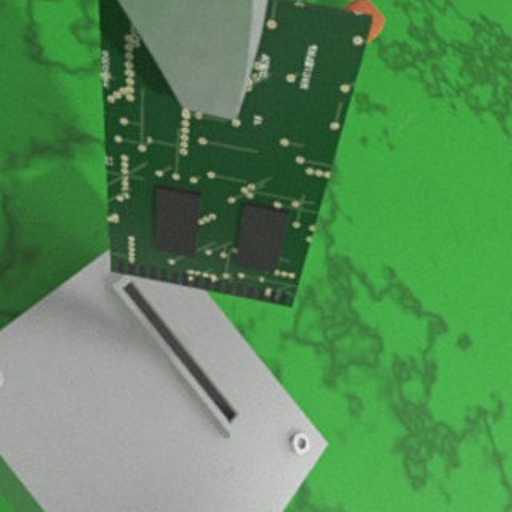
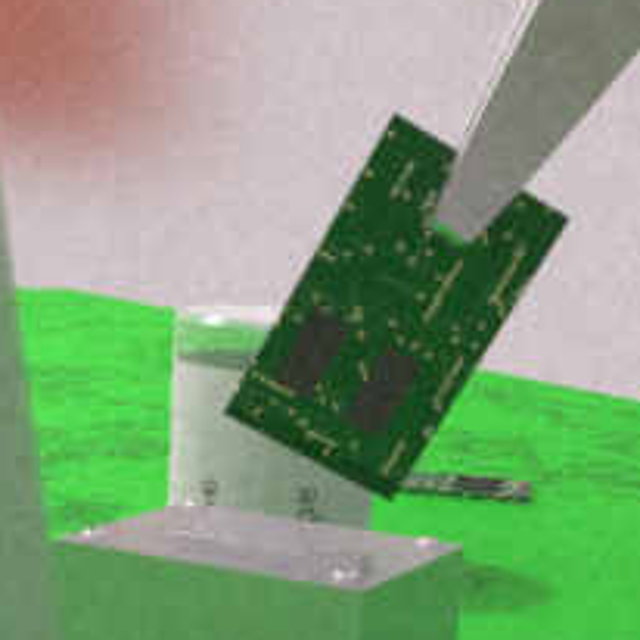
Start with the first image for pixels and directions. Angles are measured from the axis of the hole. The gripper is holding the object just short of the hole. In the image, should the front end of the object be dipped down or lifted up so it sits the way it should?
up
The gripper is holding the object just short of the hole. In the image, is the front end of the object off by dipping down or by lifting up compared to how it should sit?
down
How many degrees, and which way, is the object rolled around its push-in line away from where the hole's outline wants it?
29.0° counterclockwise.
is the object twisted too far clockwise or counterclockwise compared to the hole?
counterclockwise
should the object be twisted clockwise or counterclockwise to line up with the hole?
clockwise
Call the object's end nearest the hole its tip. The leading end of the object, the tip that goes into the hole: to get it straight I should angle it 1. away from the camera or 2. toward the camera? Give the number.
2
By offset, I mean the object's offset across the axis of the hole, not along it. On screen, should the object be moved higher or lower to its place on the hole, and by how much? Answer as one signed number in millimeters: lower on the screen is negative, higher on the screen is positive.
-8.9 mm
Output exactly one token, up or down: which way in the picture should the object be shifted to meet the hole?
down
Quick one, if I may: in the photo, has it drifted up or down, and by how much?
Up, 8.9 mm
